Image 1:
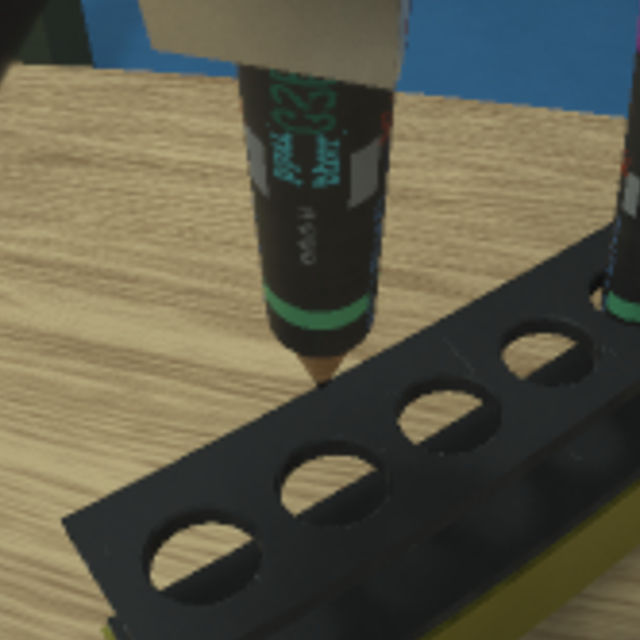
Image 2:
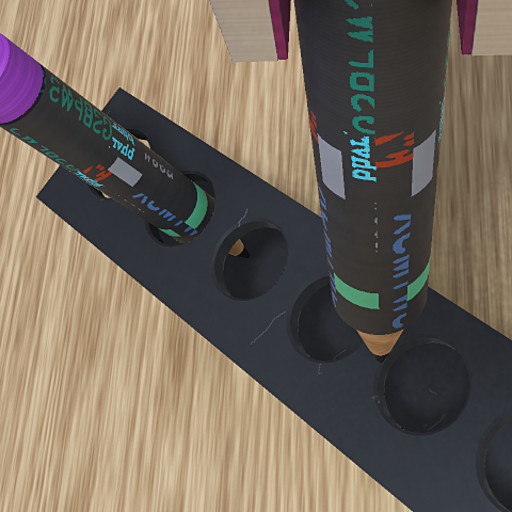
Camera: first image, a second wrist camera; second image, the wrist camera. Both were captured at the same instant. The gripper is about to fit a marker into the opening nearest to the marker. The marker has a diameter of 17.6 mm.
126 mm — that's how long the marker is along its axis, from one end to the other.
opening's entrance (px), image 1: (333, 480)
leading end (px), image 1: (321, 384)
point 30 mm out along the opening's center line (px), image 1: (326, 383)
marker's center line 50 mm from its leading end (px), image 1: (320, 250)
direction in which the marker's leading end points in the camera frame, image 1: [0.04, 0.52, 0.86]
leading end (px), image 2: (380, 358)
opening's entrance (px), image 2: (421, 383)
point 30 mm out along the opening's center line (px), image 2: (379, 354)
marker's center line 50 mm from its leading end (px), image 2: (378, 239)
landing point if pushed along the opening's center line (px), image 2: (422, 386)
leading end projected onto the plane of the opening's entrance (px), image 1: (329, 480)
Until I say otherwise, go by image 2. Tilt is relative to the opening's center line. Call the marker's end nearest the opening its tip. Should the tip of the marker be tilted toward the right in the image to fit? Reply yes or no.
yes
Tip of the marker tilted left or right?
Left
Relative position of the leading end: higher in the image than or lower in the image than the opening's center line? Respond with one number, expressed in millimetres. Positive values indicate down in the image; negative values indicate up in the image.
+0.8
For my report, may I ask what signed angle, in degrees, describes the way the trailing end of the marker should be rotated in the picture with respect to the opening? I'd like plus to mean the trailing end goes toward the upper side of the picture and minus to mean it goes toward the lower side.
-9°
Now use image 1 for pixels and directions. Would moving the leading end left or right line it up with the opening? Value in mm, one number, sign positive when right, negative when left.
+0.8
